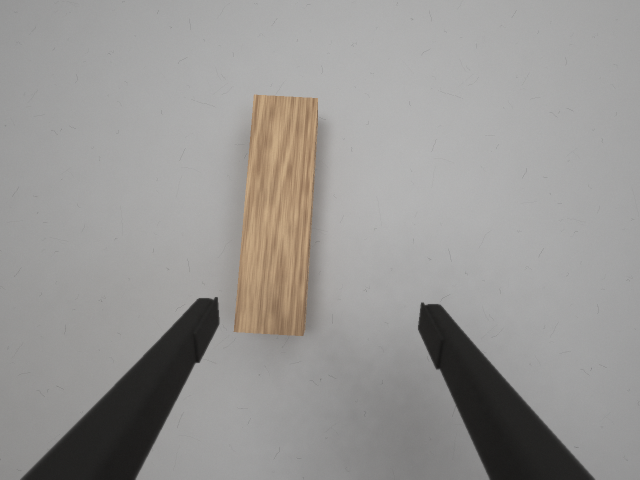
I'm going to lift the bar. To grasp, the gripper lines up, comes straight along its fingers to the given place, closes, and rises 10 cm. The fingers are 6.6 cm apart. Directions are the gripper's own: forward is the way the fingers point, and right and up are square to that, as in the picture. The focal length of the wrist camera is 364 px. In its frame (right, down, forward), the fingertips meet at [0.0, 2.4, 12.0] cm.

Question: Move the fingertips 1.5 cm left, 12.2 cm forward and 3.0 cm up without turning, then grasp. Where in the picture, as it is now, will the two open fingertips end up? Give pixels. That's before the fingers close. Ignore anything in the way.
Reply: [245, 169] and [351, 172]

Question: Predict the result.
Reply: It's held firmly, and lifts cleanly.
